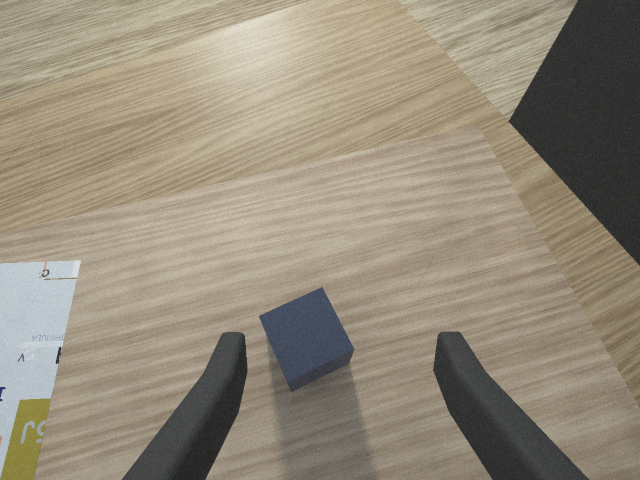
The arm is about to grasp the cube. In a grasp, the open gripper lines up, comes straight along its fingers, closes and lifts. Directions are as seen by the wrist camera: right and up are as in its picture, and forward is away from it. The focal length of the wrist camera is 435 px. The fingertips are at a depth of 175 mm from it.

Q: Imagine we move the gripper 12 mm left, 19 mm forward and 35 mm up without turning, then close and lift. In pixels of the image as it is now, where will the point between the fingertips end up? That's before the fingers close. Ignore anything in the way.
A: [312, 263]

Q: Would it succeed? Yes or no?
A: No

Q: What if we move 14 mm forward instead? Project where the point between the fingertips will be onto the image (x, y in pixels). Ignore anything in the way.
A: [339, 345]

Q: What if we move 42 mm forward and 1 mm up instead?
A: [337, 330]

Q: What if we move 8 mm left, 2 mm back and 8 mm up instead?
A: [321, 334]

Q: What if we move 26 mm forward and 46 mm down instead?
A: [338, 438]

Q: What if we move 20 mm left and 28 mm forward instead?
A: [294, 337]

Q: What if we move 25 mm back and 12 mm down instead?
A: [344, 407]

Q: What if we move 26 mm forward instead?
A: [338, 338]
